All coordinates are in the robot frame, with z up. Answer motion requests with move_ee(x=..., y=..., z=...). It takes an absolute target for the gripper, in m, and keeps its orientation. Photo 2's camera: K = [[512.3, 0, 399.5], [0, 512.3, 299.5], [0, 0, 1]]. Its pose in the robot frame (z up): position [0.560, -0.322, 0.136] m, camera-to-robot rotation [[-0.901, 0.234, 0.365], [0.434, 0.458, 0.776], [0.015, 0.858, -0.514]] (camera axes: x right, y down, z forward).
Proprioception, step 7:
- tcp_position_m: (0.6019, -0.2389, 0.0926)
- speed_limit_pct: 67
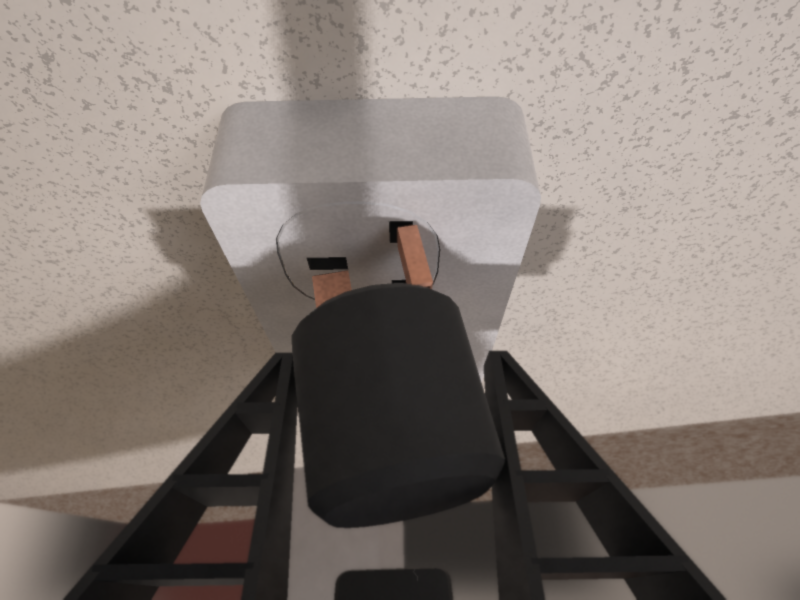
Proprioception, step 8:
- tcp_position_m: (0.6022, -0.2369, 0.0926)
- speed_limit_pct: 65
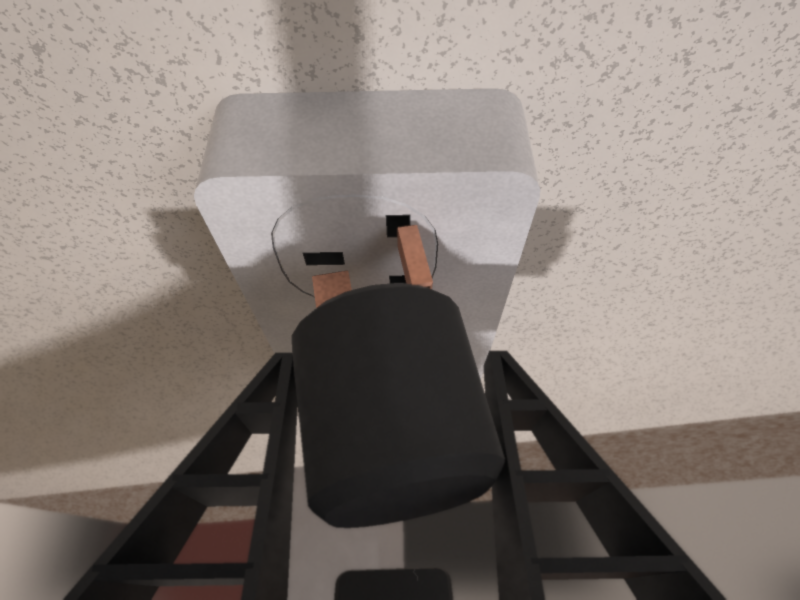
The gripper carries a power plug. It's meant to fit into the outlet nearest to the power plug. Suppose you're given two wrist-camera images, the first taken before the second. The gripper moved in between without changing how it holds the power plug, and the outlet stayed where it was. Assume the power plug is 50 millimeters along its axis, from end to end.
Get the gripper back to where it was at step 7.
move_ee(x=0.6019, y=-0.2389, z=0.0926)
